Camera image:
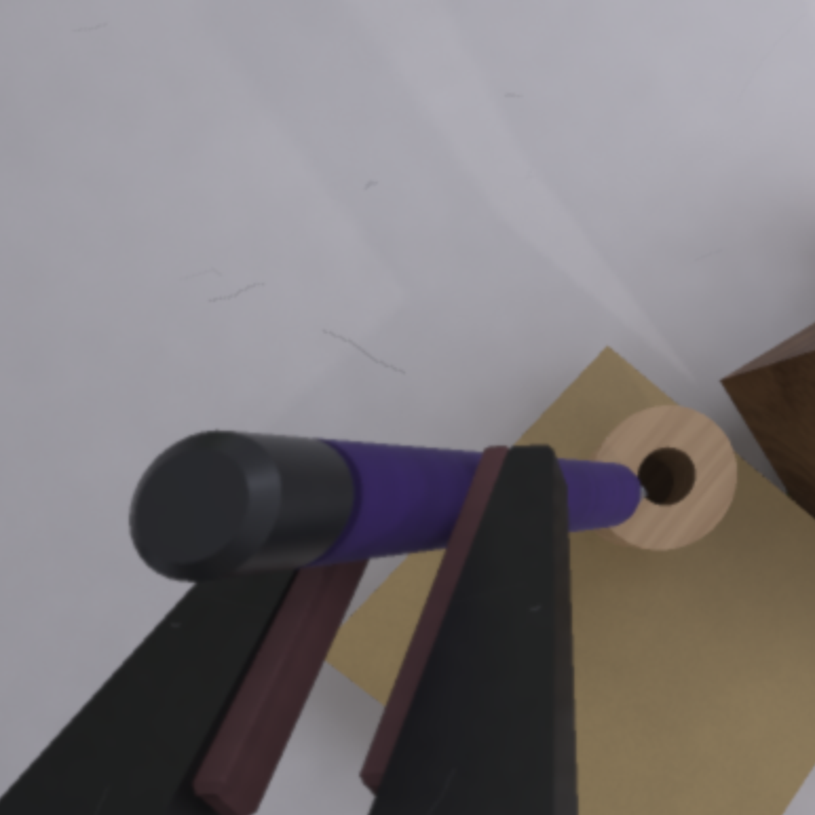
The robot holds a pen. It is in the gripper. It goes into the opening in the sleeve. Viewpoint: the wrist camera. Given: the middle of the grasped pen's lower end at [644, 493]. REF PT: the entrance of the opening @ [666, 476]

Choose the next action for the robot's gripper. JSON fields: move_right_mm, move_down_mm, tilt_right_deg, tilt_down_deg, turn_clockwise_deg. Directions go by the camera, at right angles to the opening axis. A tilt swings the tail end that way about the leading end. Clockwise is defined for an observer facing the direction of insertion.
{"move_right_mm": 2.9, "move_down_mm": -2.5, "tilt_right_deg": 20, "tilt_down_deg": -3, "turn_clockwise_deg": 0}
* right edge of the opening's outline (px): [695, 476]
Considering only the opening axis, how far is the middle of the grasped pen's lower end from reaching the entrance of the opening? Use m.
Can't tell exactly from nearly end-on: probably 0.0000 to 0.0060 m. A side view would help.
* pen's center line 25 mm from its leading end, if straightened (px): [668, 486]
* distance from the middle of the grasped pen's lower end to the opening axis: 0.0039 m
